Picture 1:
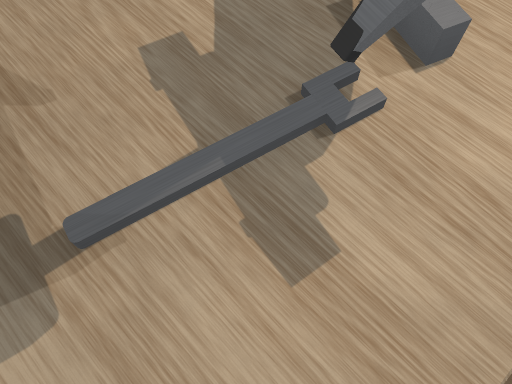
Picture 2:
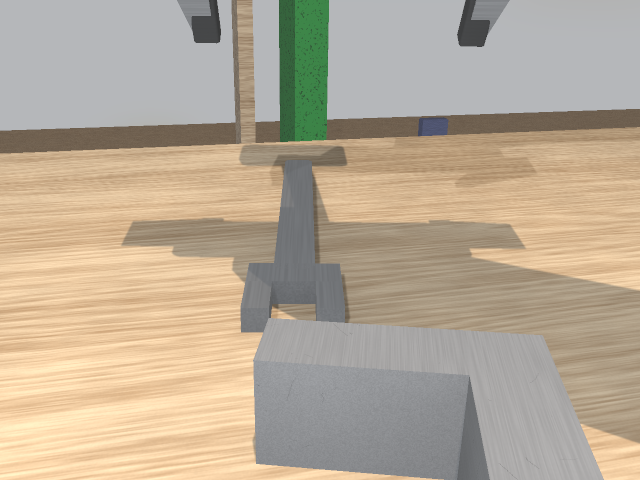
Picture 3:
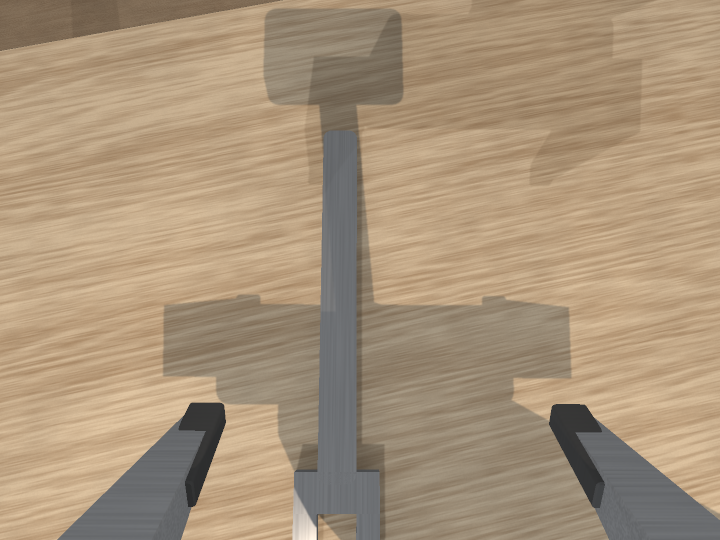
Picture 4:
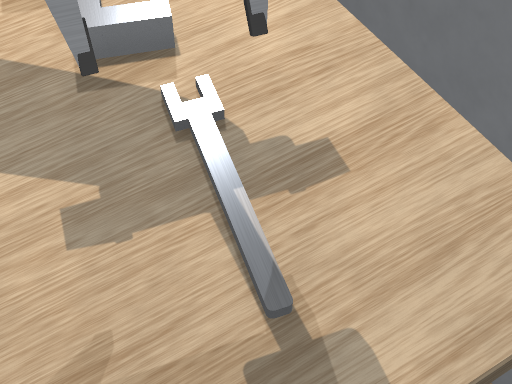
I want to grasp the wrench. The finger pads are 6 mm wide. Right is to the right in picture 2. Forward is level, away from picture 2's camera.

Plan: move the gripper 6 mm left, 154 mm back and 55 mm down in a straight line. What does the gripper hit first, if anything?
Nothing
